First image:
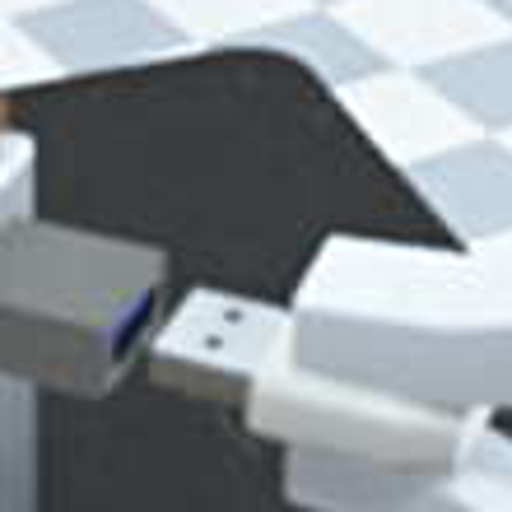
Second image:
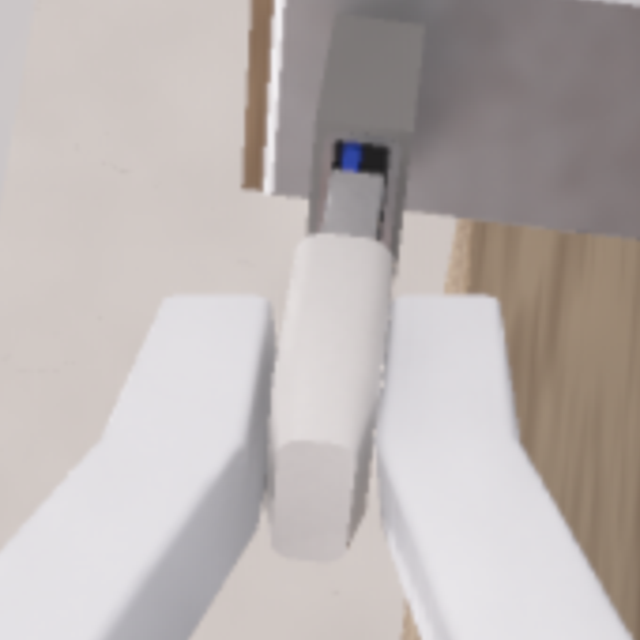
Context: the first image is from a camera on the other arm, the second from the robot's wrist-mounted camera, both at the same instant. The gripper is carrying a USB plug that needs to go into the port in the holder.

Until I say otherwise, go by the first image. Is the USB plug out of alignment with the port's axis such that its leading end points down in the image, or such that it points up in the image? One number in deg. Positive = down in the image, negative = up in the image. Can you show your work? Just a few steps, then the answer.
Leading end at [171, 335]
30 mm back along its center line: [444, 406]
If it were straight, that would be at [444, 405]
The difference has a component of 1.1 px down in the image
At about 10.46 px/mm, that's 1.1 / 10.46 = 0.1 mm
Its back end leans asin(0.1 / 30) = 0° that way
Answer: 0

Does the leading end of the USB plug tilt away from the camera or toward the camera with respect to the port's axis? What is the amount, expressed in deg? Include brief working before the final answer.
If it were straight, the USB plug would be seen about 72° from end-on
It's seen about 72° from end-on
Its back end leans 72 - 72 = 0°
Answer: 0 degrees

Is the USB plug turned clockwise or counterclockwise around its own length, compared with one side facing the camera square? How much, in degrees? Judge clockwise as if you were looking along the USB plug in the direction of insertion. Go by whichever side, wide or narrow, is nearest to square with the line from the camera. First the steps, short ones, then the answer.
Across its leading end, its midline runs from [171, 354] to [172, 316]
Square to the camera, that would run from [166, 357] to [177, 313]
So it's rolled about 35° counterclockwise
Answer: Counterclockwise, 35 degrees

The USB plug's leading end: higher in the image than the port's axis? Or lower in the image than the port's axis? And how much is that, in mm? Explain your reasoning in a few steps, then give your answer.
Leading end at [171, 335], port at [133, 326]
Gap along the axis ≈ 4.3 mm
Pushed straight in, it lands at [134, 325]
Its miss has a component of 1.2 px up in the image
Scale that way ≈ 10.01 px/mm
Offset = 1.2 / 10.01 = 0.1 mm
Answer: Higher, 0.1 mm

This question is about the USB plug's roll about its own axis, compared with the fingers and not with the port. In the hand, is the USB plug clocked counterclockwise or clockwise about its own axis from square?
Clockwise
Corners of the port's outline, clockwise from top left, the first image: [158, 275], [156, 317], [108, 378], [110, 336]
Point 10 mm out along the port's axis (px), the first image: [221, 349]
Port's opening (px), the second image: [357, 200]
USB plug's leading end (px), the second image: [353, 227]
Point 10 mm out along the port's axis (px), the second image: [346, 269]
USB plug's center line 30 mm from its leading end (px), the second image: [317, 468]
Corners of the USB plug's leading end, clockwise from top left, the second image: [331, 167], [385, 174], [373, 284], [322, 278]
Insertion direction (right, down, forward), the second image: [0.00, -0.65, 0.76]
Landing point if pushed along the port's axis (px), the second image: [357, 198]
